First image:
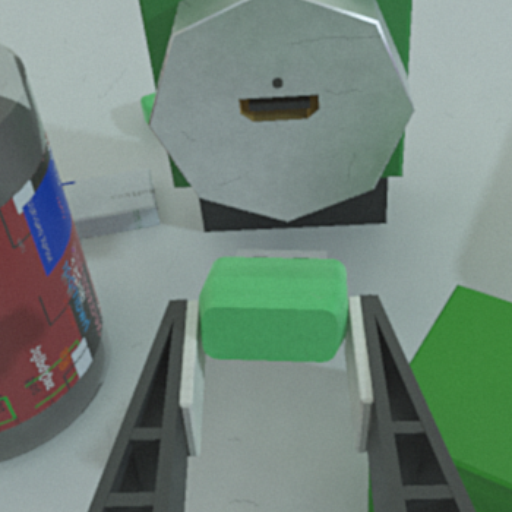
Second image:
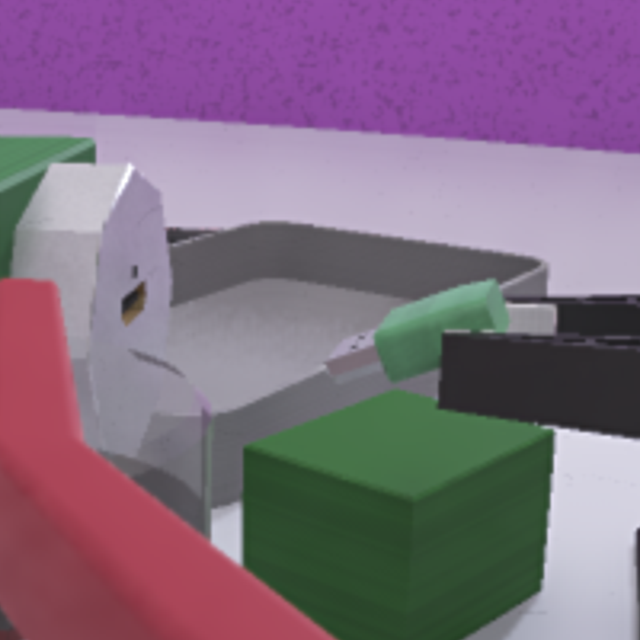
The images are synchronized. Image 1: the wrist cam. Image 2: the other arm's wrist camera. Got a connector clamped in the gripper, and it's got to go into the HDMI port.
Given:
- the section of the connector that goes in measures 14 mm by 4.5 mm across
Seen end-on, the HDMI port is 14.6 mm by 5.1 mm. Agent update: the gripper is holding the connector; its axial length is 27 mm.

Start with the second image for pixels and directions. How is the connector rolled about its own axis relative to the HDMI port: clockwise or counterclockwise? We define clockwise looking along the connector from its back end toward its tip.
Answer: clockwise

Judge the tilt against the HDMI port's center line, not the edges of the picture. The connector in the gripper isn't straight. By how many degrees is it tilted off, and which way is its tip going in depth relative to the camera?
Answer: 9°, tip away from the camera

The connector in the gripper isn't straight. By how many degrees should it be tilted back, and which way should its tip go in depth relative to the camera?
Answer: 9°, tip toward the camera

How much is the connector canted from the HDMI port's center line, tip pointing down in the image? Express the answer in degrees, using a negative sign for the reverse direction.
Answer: 21

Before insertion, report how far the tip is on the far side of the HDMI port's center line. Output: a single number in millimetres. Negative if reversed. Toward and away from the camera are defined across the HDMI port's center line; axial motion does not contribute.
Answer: 2.2

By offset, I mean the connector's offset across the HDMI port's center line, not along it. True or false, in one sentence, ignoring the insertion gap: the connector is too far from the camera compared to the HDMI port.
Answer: True, it is too far from the camera.
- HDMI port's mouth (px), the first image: (279, 108)
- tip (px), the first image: (282, 263)
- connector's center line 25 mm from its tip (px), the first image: (270, 328)
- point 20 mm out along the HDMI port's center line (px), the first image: (279, 172)
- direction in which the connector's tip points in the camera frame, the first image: [0.08, -0.35, 0.93]
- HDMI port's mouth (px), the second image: (134, 303)
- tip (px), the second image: (338, 363)
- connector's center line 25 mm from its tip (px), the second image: (486, 313)
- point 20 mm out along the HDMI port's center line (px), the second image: (255, 310)
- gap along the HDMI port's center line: 33.3 mm
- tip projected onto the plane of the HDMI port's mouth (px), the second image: (135, 350)
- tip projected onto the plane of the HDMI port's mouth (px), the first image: (282, 145)

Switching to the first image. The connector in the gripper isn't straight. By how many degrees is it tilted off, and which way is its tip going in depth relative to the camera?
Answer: 23°, tip away from the camera

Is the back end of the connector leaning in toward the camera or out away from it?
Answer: toward
